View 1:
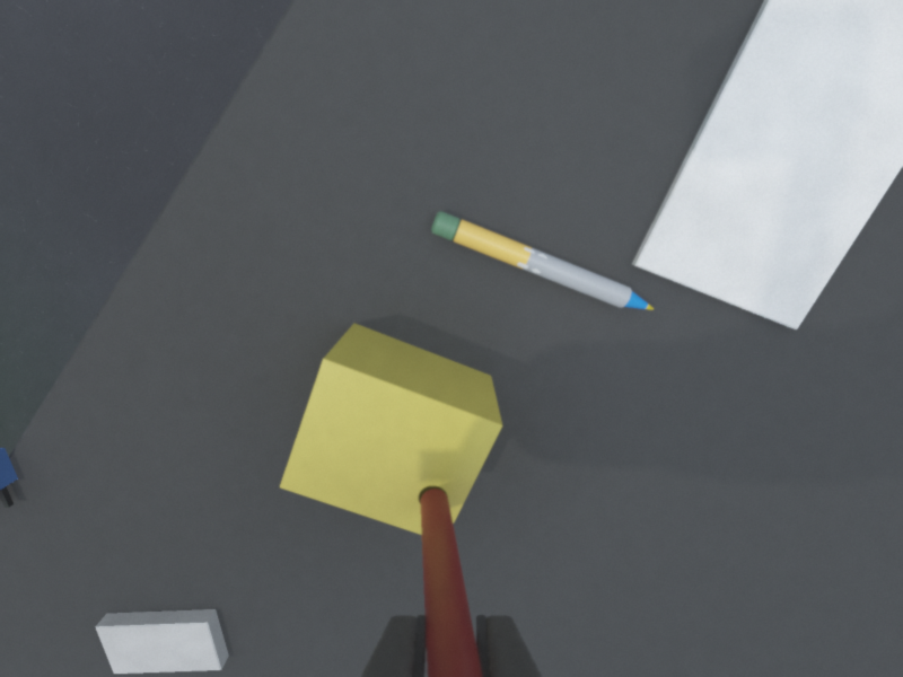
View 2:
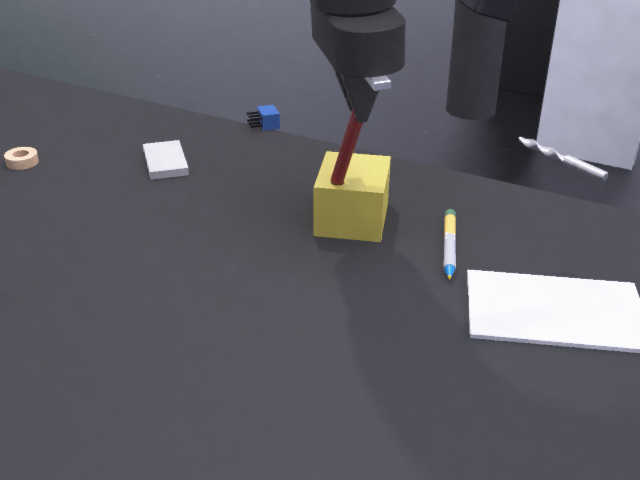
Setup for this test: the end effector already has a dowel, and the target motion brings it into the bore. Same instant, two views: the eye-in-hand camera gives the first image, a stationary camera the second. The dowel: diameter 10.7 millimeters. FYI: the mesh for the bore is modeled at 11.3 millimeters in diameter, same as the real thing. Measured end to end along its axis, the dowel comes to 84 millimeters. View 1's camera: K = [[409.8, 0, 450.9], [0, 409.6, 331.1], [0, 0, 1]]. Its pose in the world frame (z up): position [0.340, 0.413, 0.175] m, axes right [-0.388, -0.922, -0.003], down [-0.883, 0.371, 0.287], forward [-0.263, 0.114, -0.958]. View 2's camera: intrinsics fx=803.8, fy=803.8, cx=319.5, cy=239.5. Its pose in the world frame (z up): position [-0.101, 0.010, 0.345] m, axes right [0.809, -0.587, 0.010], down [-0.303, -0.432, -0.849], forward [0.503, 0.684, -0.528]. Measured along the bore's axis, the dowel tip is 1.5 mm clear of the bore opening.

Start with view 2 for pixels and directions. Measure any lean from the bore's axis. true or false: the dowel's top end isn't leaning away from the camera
true

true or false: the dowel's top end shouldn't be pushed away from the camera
false

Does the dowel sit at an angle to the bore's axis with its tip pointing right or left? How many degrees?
14° left

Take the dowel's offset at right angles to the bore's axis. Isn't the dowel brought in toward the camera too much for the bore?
Yes

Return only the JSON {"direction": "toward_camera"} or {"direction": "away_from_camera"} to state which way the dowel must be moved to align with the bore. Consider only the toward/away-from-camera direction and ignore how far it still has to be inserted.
{"direction": "away_from_camera"}
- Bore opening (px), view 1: (433, 498)
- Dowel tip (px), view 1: (434, 502)
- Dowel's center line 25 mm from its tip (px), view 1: (438, 540)
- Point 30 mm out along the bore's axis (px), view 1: (428, 564)
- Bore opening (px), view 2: (337, 182)
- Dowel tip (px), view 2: (336, 181)
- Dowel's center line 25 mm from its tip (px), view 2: (345, 154)
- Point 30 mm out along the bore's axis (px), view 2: (338, 148)
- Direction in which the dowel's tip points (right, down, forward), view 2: [-0.26, 0.80, 0.55]
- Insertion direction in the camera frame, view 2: [-0.01, 0.85, 0.53]
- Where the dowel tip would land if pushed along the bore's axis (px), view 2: (336, 182)
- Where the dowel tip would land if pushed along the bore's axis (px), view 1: (434, 500)
